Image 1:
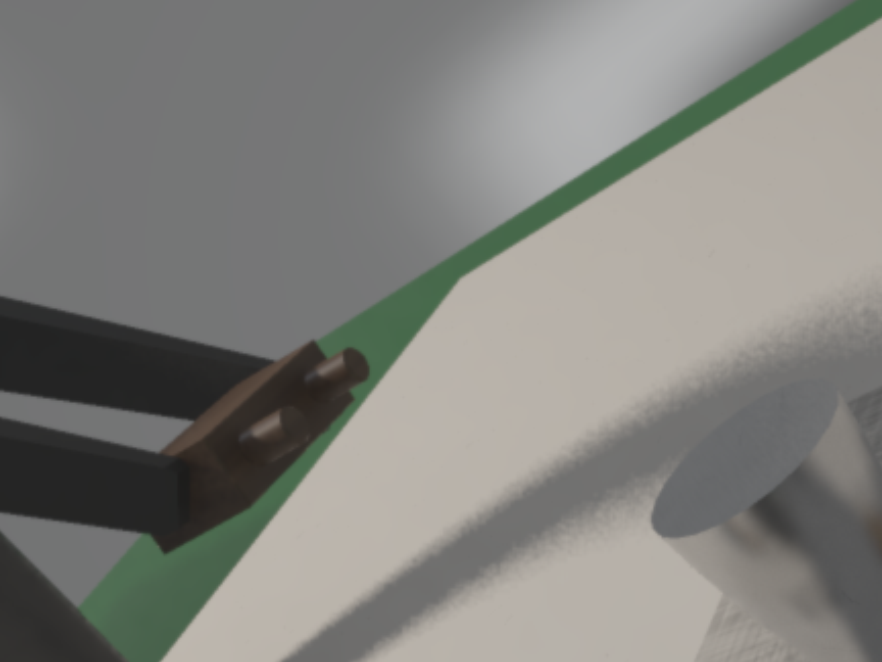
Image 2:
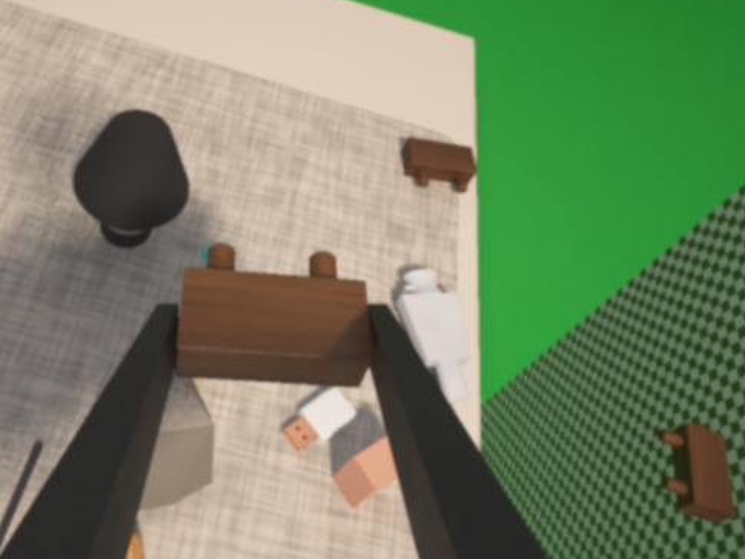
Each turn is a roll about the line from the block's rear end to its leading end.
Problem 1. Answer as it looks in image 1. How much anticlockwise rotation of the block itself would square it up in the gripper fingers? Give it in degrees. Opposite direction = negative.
-8
